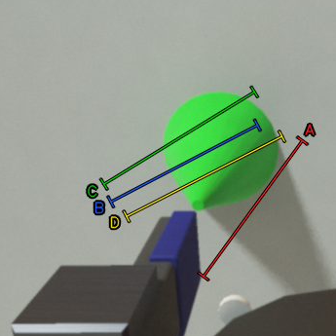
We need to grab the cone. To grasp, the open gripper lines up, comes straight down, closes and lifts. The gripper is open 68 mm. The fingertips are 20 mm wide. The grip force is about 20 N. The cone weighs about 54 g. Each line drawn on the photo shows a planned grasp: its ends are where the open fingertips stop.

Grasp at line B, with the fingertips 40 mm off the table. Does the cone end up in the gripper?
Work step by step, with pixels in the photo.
Open fingertips: (110, 201) and (257, 125)
Way in: clear.
The fingers overlap it by 32 mm from their tips.
Width at the pads: 26 mm
Once gripped, the pads press on it about 20° from head-on.
Weight: about 54 g
Center of mass: (215, 161), 5 mm horizontally from the middle of where it's gripped
The pads can hold that.
Answer: Yes
